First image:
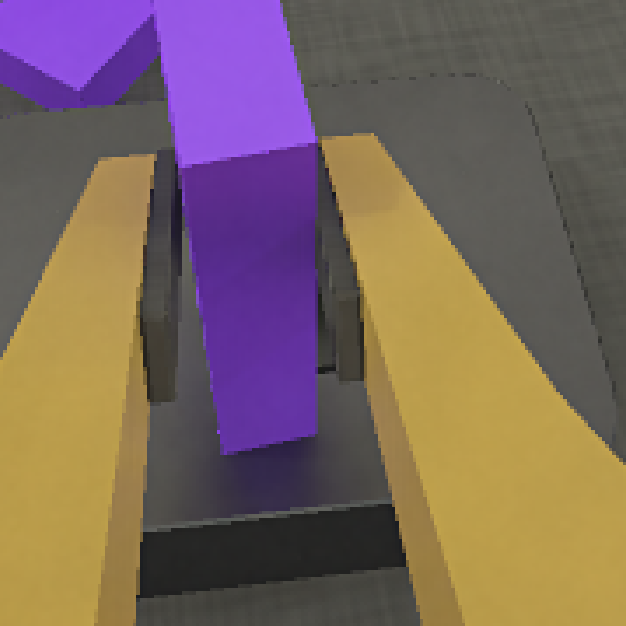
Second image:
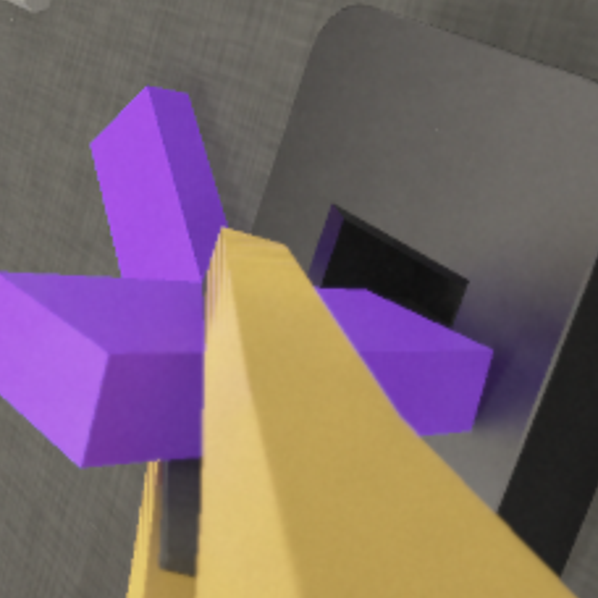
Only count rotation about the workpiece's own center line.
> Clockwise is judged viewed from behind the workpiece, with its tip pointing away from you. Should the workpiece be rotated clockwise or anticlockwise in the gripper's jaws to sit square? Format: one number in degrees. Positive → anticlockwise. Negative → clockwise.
-6

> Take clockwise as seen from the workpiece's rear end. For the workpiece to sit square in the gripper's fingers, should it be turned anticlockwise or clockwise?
Clockwise
